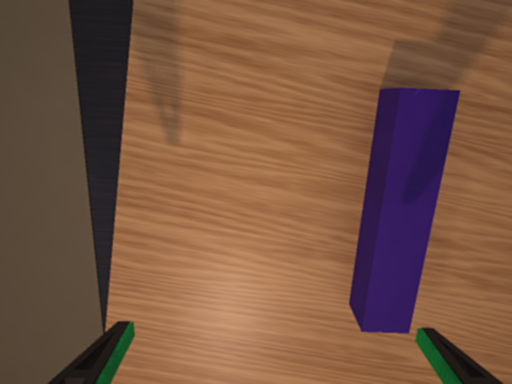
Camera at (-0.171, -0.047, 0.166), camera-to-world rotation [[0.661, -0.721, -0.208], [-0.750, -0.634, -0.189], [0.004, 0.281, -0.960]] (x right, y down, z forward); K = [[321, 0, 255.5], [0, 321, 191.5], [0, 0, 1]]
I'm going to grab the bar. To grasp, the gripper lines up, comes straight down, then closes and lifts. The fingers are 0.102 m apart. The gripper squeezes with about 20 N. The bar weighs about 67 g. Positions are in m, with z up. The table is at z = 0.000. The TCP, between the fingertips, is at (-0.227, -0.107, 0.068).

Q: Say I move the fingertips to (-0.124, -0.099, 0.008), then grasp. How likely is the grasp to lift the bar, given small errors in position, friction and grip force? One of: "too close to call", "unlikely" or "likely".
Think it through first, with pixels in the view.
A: Open fingertips: (295, 92) and (510, 99)
Their height above the table: 0.008 m
Way in: clear.
The fingers overlap it by 0.016 m from their tips.
Width at the pads: 0.024 m
Once gripped, the pads press on it head-on.
Weight: about 67 g
Center of mass: (394, 215), 0.060 m horizontally from the middle of where it's gripped
The pads can hold that.
Answer: likely

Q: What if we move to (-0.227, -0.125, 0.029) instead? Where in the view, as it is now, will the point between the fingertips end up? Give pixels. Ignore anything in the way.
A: (298, 296)

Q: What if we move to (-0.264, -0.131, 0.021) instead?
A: (256, 338)
